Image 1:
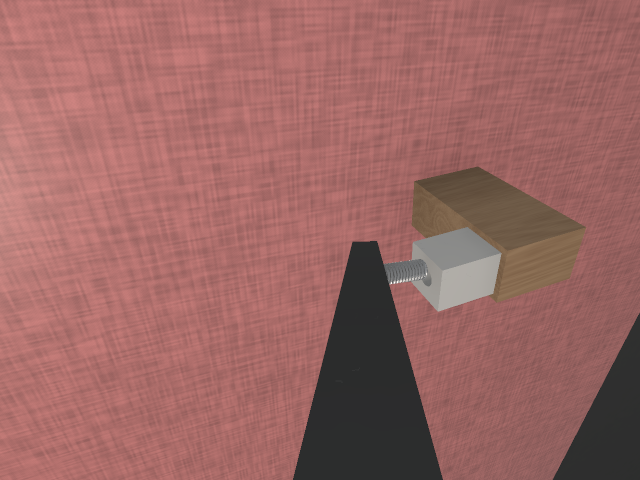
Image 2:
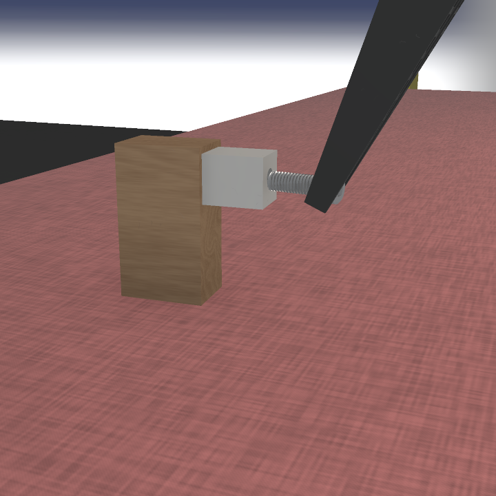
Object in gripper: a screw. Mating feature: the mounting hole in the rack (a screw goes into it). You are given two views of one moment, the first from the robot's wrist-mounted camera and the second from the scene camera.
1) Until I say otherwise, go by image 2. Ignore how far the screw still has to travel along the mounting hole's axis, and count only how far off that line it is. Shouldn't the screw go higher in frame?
Yes
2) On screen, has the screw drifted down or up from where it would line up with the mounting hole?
Down
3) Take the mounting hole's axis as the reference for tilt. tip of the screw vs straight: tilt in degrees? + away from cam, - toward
+10°
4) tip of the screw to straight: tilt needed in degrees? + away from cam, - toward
-10°
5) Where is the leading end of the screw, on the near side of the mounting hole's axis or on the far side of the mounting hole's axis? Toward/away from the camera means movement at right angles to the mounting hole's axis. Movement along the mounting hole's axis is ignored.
near side
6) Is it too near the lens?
Yes
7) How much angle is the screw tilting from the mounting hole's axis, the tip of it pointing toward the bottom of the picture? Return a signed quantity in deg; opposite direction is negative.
-2
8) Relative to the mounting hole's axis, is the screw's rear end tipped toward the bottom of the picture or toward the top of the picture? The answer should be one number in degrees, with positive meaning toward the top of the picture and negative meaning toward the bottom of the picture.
-2
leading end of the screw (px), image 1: (422, 269)
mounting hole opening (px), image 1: (425, 275)
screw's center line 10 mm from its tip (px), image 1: (399, 272)
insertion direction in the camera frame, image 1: [0.93, -0.24, 0.26]
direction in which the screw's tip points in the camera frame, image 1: [0.93, -0.09, 0.36]
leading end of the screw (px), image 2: (271, 180)
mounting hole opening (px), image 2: (269, 178)
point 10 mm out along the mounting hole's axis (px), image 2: (294, 180)
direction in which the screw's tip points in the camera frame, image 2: [-0.88, -0.14, 0.45]
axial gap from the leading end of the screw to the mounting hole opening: 1.8 mm
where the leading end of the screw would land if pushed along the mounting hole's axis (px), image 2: (267, 180)
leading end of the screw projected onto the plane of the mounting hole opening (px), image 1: (426, 268)
